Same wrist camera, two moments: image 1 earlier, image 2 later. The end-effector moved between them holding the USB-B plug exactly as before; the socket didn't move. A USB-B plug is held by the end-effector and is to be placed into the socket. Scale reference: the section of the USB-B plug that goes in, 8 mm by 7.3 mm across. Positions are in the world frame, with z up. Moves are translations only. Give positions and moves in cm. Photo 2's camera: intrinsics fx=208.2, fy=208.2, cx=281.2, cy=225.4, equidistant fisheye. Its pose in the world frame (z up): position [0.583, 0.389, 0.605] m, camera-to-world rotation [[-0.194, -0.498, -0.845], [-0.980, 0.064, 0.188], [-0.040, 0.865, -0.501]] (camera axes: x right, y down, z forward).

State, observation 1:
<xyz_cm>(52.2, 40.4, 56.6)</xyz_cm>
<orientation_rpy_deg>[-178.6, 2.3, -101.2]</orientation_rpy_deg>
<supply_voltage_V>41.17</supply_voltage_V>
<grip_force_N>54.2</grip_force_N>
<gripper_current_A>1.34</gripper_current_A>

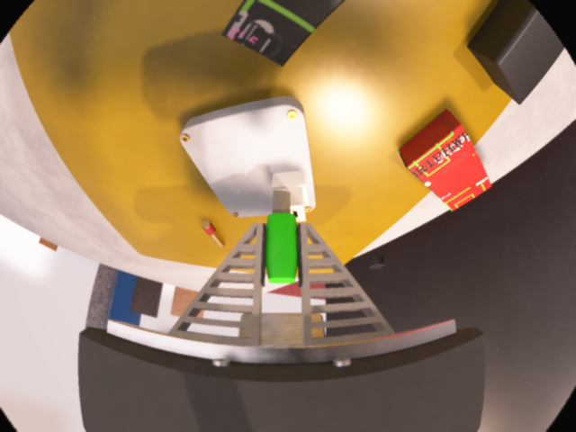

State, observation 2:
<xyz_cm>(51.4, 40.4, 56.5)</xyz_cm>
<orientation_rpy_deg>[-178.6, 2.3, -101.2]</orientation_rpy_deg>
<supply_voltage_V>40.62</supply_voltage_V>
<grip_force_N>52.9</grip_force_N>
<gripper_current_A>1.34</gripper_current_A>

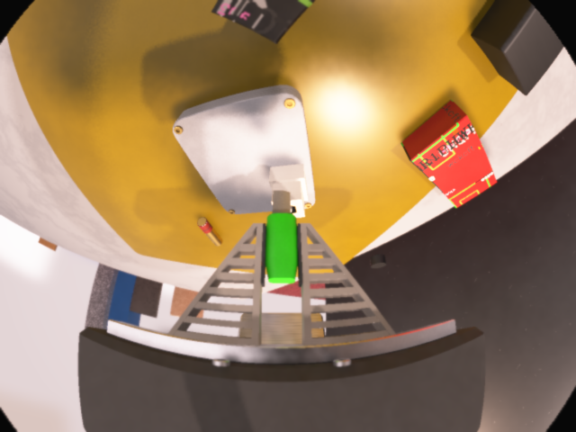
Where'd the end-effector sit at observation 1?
(52.2, 40.4, 56.6)
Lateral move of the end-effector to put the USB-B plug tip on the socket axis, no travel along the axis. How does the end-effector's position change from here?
(-2.2, 0.1, 0.0)
